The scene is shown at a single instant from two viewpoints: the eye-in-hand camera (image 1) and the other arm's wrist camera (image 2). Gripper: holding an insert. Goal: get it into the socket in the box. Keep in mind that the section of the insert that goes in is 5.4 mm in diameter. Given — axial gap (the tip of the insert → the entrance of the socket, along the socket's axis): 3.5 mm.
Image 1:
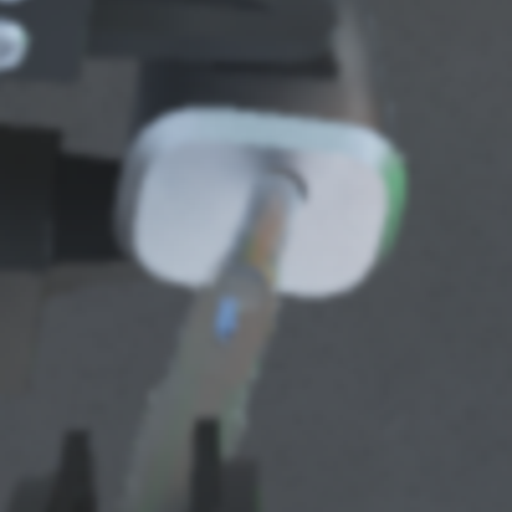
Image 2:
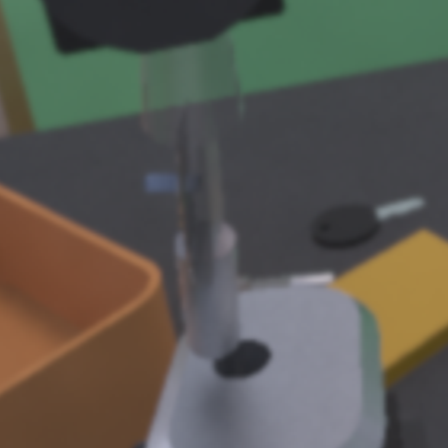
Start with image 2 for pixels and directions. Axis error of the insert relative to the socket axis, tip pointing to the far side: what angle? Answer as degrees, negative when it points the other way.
15
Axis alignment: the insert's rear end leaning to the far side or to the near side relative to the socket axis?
Near side
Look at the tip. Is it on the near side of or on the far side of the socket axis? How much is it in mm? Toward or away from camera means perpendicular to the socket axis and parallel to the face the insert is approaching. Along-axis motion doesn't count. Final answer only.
0.2 mm to the near side
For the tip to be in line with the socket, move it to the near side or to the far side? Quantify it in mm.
0.2 mm to the far side
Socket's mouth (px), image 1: (278, 194)
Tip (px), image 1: (277, 193)
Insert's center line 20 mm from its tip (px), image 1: (226, 330)
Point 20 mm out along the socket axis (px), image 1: (284, 325)
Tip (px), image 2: (214, 337)
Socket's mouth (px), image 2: (242, 358)
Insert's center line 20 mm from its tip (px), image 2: (201, 195)
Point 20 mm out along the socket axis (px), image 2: (227, 192)
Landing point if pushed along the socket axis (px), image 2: (217, 365)
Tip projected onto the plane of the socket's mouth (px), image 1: (276, 173)
